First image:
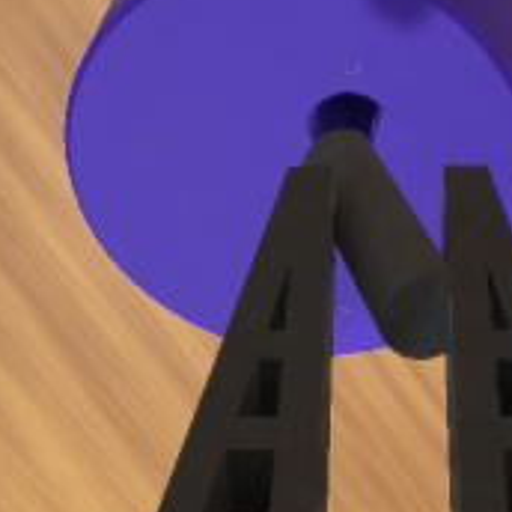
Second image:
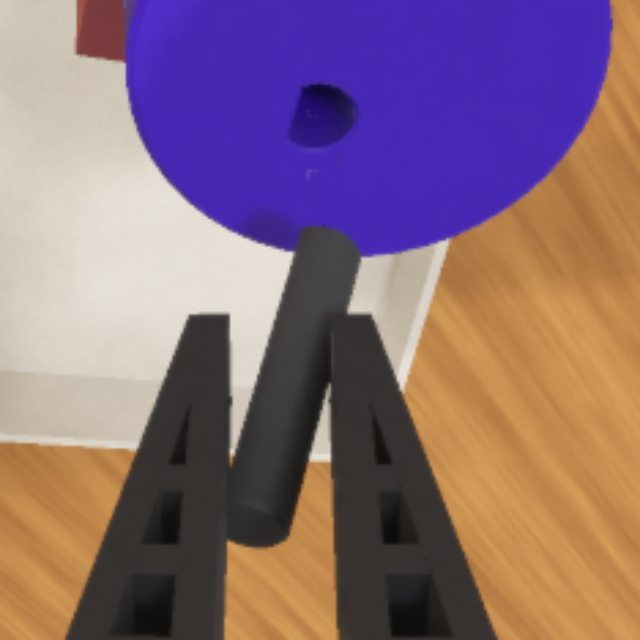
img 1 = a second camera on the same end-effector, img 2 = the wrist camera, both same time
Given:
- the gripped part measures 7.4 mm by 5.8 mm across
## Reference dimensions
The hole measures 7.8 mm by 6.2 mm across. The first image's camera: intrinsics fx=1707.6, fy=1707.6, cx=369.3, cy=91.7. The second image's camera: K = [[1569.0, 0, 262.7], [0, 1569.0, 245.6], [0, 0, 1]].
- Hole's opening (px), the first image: (350, 128)
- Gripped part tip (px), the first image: (341, 165)
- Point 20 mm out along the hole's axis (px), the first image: (325, 242)
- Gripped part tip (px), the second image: (324, 249)
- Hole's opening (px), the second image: (317, 118)
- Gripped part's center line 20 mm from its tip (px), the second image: (276, 416)
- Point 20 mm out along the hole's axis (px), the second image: (341, 239)
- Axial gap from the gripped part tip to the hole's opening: 15.0 mm
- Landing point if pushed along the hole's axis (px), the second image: (307, 159)
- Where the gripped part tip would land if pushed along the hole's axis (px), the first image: (358, 85)

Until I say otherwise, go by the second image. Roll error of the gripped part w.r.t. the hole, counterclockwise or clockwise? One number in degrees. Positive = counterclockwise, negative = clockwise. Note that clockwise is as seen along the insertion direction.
14

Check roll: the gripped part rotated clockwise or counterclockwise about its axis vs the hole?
Counterclockwise

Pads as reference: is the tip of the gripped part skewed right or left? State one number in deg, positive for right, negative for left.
13

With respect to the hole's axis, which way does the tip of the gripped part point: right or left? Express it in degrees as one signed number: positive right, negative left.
20

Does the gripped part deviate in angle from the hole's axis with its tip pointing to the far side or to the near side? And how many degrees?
Near side, 8 deg

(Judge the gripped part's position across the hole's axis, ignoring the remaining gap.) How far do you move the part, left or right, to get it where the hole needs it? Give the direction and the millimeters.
1.8 mm right

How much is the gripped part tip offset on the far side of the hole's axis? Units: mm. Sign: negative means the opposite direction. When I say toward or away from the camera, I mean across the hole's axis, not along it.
4.8
